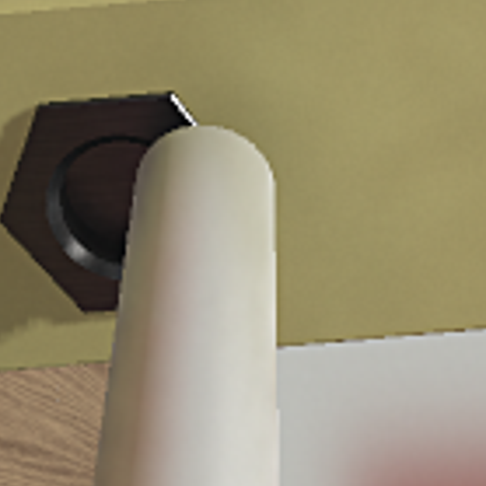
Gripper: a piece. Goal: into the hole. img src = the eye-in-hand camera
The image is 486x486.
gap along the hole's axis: 8.0 mm
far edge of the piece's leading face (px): (195,249)
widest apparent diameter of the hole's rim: 137 px
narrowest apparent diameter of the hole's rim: 121 px
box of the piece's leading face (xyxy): [136, 125, 274, 250]
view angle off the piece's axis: 28 degrees
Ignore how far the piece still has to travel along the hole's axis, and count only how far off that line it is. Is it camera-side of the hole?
Yes.
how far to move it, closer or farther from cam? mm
farther, 10.1 mm
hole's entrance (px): (125,210)
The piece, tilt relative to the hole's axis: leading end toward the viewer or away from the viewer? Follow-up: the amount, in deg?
toward, 4 degrees
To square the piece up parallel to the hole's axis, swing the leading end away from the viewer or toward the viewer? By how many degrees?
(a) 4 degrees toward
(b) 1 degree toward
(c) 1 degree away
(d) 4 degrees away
d
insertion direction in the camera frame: [-0.04, -0.62, 0.78]
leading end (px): (205,190)
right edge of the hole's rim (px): (192,223)
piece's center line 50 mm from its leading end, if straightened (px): (190,343)
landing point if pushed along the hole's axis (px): (207,170)
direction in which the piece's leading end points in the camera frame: [-0.05, -0.68, 0.73]
